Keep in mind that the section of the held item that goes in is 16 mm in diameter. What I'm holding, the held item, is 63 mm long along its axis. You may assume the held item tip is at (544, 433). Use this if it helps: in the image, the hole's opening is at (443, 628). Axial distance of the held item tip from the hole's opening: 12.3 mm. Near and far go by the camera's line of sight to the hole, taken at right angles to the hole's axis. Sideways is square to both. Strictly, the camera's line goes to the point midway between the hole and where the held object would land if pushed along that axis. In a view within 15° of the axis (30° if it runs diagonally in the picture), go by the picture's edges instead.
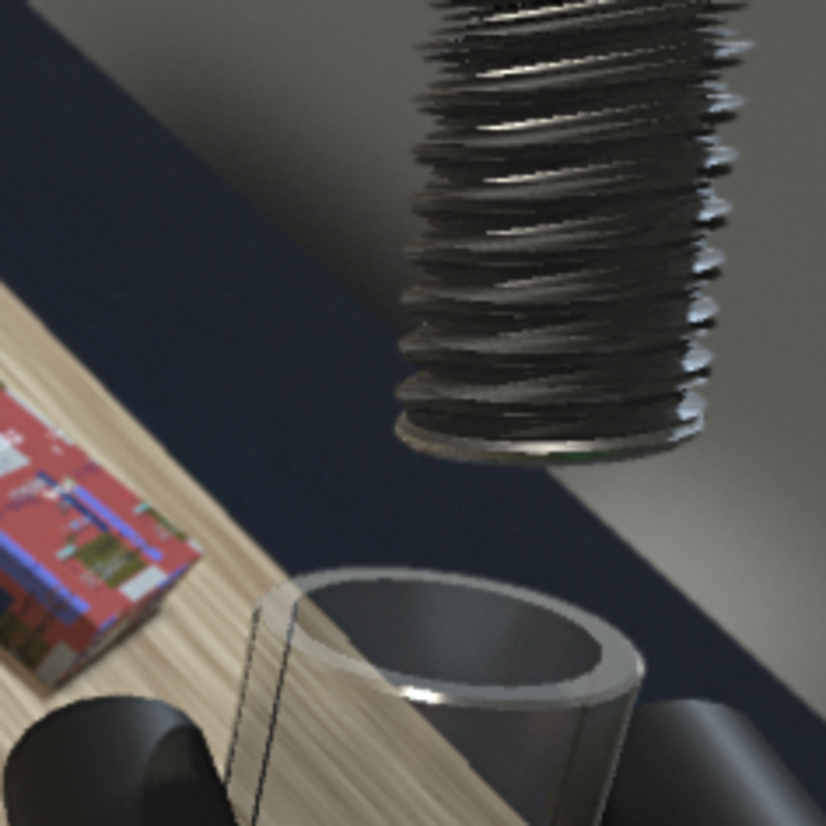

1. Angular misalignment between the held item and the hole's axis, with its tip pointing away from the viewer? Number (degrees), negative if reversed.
0

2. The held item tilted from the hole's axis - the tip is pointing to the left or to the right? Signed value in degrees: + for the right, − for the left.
8
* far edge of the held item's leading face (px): (550, 404)
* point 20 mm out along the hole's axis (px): (524, 282)
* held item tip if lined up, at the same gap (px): (491, 424)
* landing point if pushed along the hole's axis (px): (493, 641)
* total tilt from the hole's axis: 8 degrees
